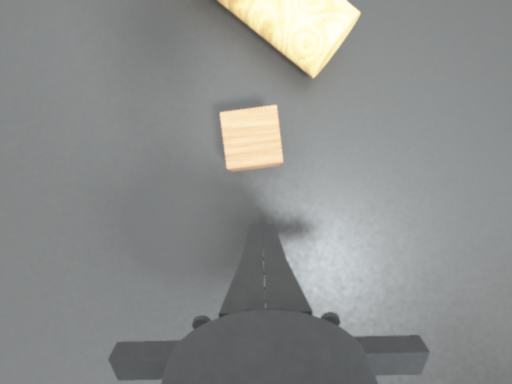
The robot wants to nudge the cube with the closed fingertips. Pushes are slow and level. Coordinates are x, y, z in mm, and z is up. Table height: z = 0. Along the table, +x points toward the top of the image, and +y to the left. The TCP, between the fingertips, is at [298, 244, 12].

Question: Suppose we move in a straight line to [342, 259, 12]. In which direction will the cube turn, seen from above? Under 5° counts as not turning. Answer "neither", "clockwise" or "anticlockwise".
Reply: clockwise
